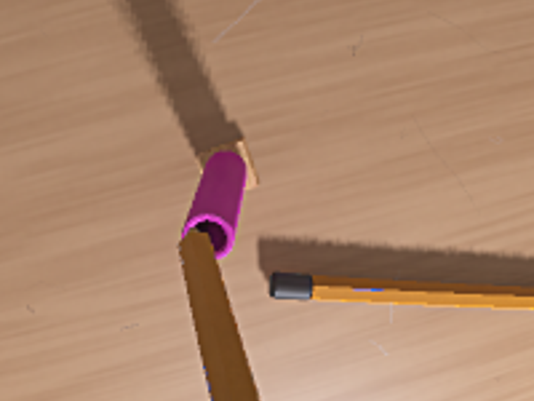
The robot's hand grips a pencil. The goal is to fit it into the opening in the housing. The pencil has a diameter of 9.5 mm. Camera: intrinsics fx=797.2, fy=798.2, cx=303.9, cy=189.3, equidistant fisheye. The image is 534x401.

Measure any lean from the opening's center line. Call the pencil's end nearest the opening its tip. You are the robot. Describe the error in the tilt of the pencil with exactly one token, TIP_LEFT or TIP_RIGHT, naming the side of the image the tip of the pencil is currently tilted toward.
TIP_LEFT
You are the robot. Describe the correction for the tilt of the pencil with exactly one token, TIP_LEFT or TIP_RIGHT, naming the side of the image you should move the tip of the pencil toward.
TIP_RIGHT
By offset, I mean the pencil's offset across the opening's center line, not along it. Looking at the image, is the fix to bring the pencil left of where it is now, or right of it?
The fix is to bring it right.
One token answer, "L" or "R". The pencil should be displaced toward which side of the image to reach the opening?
R
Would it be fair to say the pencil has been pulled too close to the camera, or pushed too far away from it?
pulled
